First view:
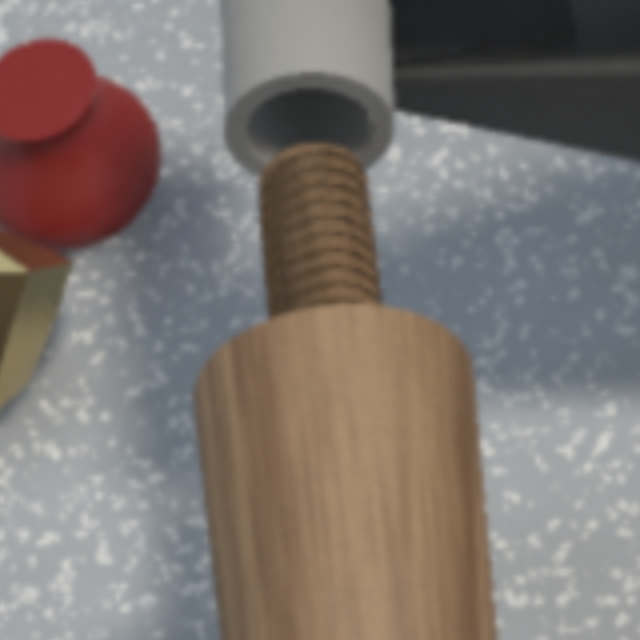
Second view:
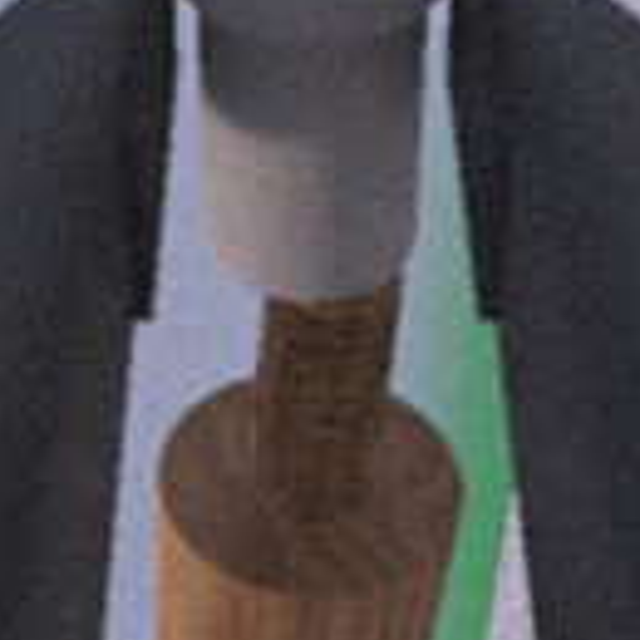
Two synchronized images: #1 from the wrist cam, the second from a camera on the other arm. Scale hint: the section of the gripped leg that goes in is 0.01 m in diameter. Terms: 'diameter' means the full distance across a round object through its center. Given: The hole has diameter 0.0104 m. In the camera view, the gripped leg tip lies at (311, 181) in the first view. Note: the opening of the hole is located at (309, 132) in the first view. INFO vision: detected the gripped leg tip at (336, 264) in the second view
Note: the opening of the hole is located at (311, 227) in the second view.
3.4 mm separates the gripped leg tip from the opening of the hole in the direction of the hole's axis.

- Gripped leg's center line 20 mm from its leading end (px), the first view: (332, 383)
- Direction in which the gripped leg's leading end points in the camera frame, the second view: [0.08, -0.84, -0.54]
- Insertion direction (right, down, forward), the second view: [0.00, -0.81, -0.59]

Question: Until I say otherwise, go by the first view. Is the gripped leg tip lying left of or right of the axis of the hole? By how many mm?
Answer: 0.1 mm right
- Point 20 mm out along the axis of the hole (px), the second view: (309, 426)
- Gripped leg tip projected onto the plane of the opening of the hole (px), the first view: (310, 146)
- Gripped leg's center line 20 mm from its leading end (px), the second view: (312, 468)

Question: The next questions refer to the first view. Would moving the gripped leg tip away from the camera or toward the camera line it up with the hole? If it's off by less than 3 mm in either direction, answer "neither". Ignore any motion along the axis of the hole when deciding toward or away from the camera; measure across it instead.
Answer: neither

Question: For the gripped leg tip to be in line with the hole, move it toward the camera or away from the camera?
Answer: Toward
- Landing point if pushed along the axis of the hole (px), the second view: (337, 227)

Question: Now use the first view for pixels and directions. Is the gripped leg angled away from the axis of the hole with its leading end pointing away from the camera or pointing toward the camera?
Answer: Away

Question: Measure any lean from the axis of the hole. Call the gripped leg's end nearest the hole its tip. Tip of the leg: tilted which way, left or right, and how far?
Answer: 3° to the left

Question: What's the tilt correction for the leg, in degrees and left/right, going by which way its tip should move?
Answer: 3° right
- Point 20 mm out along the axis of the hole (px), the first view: (316, 346)

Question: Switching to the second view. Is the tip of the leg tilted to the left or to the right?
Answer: The tip is tilted to the right.
